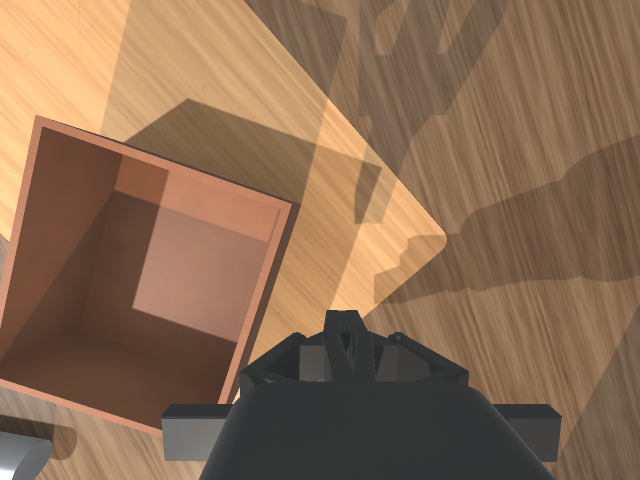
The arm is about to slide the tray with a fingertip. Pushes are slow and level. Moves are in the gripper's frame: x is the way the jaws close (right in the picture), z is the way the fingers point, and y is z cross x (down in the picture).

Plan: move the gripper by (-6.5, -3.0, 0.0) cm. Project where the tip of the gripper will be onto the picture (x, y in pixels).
(226, 275)

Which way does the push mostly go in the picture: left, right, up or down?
left

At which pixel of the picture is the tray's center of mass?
(168, 277)

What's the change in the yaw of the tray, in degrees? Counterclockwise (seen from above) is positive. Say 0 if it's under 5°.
12

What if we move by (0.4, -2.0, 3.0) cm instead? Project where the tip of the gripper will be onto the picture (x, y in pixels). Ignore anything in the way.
(345, 279)

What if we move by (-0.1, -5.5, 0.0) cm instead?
(340, 231)

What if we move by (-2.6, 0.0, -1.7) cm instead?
(294, 341)

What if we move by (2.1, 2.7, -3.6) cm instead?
(393, 417)
